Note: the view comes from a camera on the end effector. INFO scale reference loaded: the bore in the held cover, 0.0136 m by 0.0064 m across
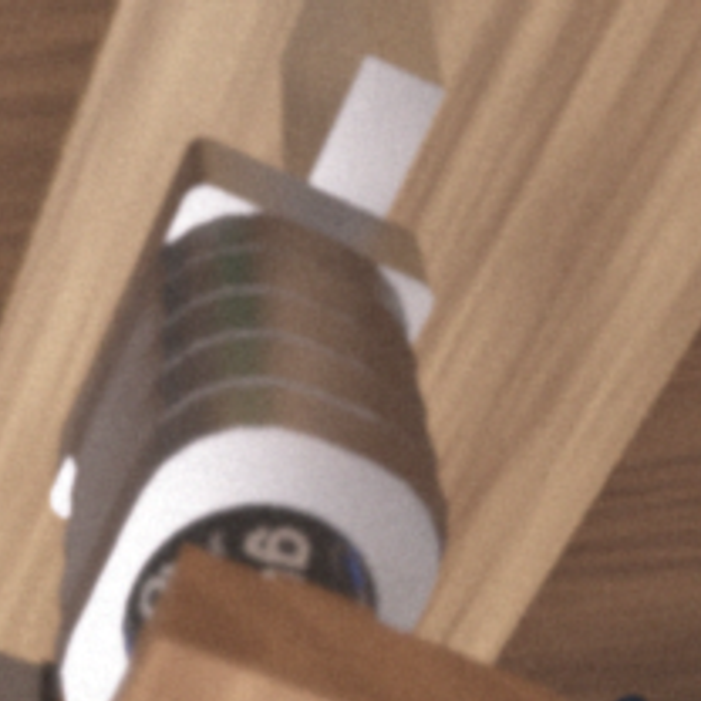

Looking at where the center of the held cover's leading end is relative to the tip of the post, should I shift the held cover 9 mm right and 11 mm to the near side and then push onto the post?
No. Tilt the held cover's tail end 2° left, pivoting on its leading end. Then make that move, and slide it straight on.
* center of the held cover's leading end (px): x=233, y=343
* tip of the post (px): x=362, y=166
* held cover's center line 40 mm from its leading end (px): x=251, y=675
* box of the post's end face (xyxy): [283, 55, 445, 270]
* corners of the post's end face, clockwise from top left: x=367, y=55, x=445, y=91, x=358, y=270, x=283, y=239
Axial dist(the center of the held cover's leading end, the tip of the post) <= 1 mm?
yes
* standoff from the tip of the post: 1 mm
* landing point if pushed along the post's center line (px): x=233, y=338
